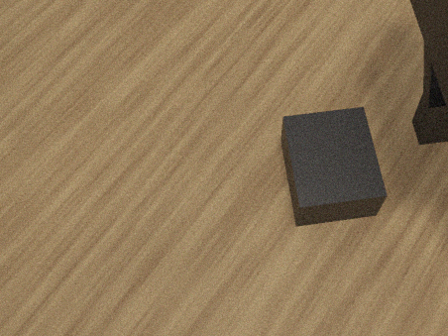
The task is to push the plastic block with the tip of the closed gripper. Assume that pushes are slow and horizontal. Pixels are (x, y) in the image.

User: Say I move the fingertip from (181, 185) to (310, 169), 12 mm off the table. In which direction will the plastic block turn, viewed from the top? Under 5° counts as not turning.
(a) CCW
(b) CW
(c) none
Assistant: c
